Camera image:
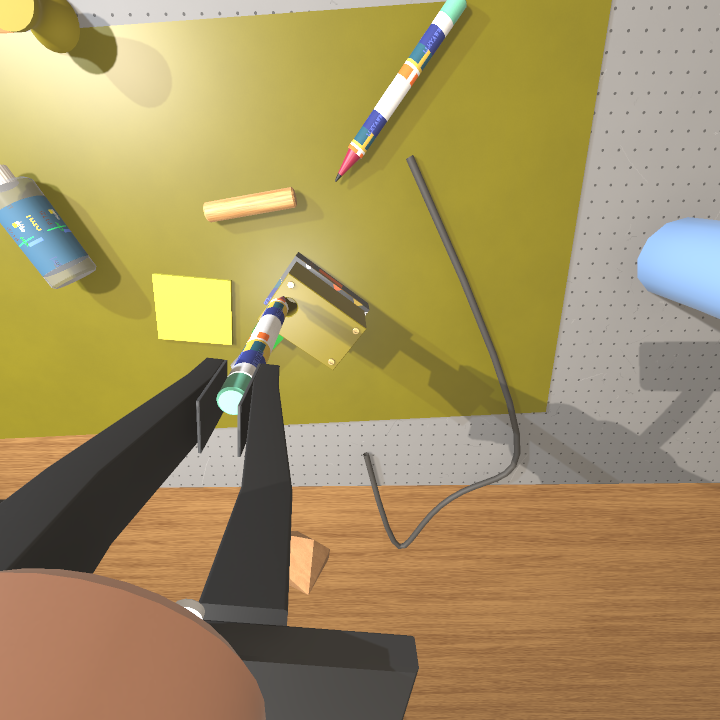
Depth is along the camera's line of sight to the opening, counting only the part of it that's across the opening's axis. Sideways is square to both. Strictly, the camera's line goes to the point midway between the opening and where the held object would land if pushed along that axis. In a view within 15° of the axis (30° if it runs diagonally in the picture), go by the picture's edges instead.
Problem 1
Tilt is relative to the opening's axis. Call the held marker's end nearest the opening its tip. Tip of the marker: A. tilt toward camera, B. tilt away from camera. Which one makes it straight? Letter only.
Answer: B

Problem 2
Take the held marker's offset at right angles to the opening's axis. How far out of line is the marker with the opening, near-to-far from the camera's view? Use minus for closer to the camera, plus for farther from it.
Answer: -7.3 mm

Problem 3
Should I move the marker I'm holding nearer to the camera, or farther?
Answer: I should move it farther.

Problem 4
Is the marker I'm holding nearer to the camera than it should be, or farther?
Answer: It's nearer than it should be.

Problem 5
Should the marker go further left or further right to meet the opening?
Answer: right

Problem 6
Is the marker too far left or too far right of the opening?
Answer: left

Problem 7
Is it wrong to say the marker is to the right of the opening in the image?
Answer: Yes
